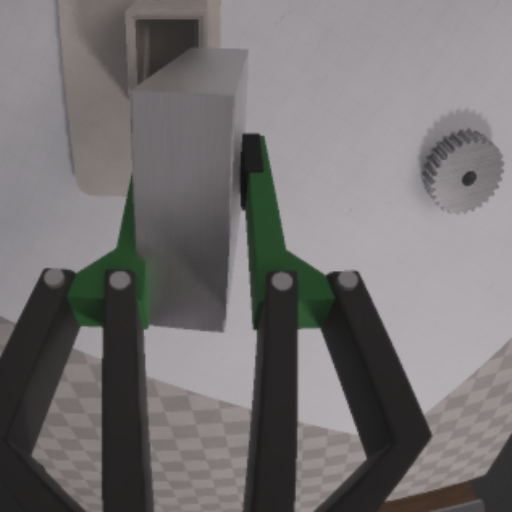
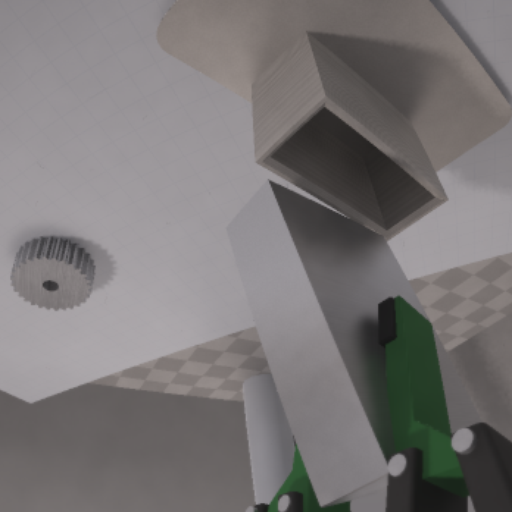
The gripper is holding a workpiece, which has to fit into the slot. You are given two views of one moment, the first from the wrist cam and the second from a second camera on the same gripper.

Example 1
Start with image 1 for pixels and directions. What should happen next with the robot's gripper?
Swing the workpiece's rear end 7° right and 8° away from the camera, pivoting on its tip. Move the workpiece 20.9 mm left and 5.7 mm toward the camera. Then slide it straight in.
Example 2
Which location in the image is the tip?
(218, 123)
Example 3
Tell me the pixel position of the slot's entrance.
(167, 95)
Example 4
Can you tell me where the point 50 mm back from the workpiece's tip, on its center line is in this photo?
(202, 166)
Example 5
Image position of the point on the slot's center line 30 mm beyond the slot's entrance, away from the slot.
(161, 123)
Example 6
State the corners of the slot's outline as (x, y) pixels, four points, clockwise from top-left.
(134, 20), (198, 20), (198, 163), (140, 163)
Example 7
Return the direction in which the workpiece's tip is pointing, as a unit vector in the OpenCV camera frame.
[0.13, -0.31, 0.94]
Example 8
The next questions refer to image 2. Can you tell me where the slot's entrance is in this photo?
(361, 180)
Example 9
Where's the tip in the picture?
(312, 230)
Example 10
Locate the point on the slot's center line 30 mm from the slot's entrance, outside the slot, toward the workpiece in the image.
(380, 242)
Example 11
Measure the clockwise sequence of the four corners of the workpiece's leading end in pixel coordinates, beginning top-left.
(267, 178), (383, 235), (344, 269), (225, 226)
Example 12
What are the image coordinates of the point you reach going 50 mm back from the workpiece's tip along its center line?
(367, 352)
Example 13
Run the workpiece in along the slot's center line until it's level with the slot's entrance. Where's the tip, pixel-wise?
(307, 205)
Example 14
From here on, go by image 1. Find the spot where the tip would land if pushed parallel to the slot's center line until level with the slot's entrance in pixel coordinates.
(217, 111)
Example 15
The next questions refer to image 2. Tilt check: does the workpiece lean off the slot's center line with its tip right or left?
left
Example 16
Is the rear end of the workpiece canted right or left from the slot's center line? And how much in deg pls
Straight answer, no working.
right, 10°
